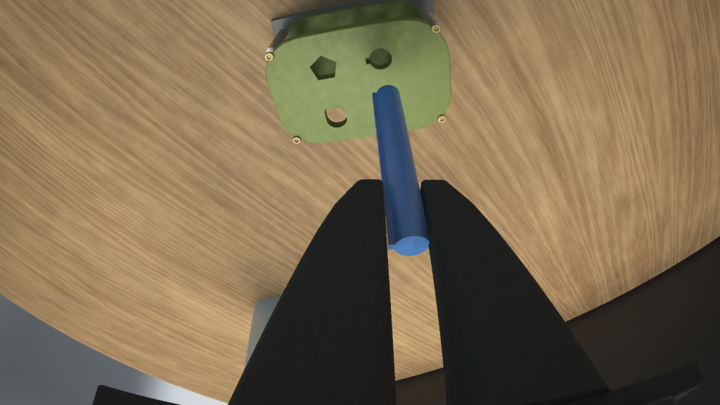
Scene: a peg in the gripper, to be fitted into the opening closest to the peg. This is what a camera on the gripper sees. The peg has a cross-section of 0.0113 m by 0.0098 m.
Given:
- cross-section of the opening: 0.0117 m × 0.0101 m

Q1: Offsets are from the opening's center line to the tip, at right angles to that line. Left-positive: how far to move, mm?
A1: 0.7 mm

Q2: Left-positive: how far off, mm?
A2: -0.7 mm

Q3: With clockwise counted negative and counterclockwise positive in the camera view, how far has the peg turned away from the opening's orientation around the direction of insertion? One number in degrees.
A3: -10°

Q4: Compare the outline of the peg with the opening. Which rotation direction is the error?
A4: Clockwise

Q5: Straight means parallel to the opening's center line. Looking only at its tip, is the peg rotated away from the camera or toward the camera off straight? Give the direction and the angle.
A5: Toward the camera, 6°

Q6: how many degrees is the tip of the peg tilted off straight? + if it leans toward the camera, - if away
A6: +6°

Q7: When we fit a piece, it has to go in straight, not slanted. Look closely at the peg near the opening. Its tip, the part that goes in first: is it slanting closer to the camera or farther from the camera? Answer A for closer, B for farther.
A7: A

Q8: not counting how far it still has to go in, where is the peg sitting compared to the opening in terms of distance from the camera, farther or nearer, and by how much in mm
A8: farther, 7.5 mm

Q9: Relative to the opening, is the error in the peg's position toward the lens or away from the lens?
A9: Away from the lens

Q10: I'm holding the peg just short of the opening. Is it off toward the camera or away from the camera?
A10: It's off away from the camera.
